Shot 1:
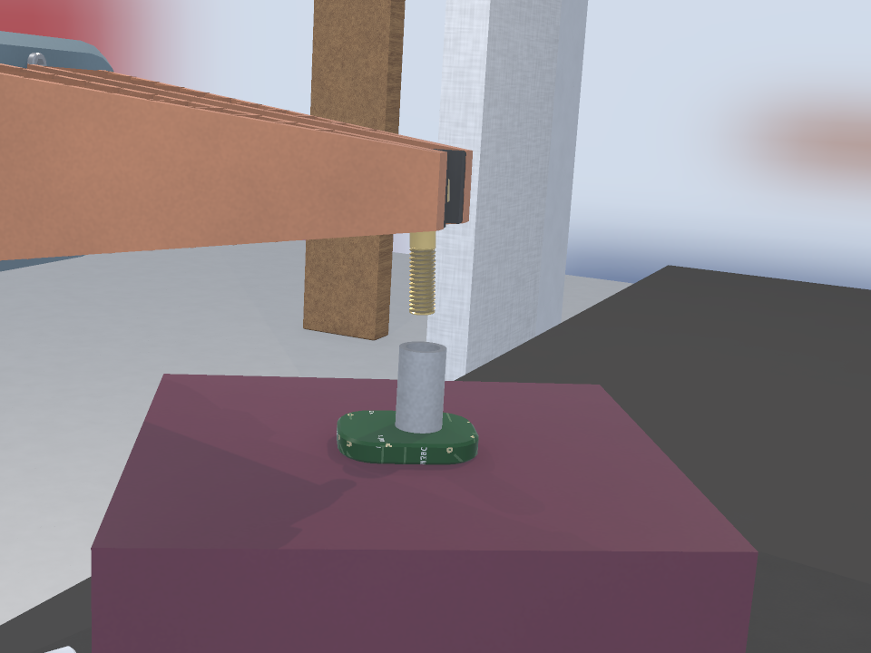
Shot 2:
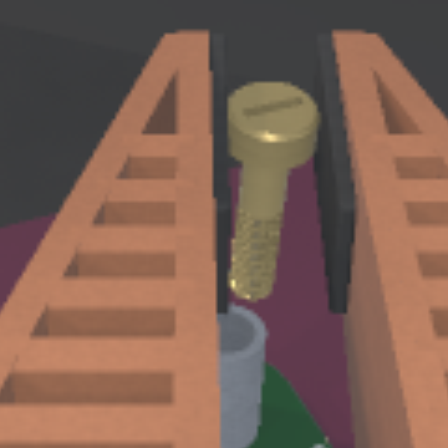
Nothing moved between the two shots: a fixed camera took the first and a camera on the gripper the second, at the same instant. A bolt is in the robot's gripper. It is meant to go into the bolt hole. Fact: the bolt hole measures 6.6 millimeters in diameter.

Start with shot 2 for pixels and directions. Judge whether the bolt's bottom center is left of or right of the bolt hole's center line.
right
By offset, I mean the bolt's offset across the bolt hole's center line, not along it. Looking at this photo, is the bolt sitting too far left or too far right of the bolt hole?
It's sitting too far right.
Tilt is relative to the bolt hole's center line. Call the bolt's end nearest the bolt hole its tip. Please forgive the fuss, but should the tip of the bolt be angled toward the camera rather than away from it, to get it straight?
Yes
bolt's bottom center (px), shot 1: (422, 312)
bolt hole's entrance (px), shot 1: (423, 347)
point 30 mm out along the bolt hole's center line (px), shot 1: (432, 188)
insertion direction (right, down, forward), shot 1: [-0.06, 0.97, 0.22]
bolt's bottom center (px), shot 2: (250, 285)
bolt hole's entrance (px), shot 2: (226, 331)
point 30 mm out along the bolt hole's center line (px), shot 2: (239, 119)
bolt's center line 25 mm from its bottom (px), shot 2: (273, 107)
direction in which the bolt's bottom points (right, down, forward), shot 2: [-0.06, 0.78, 0.62]
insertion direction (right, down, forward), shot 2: [-0.03, 0.81, 0.59]
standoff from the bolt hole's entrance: 7.1 mm
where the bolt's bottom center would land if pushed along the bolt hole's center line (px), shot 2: (247, 331)
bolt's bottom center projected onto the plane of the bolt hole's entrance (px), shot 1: (419, 349)
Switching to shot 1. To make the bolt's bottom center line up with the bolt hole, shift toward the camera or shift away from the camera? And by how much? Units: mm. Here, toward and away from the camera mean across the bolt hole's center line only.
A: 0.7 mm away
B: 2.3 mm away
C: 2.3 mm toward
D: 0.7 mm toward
B
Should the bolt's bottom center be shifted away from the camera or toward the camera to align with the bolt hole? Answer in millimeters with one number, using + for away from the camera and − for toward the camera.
+2.3
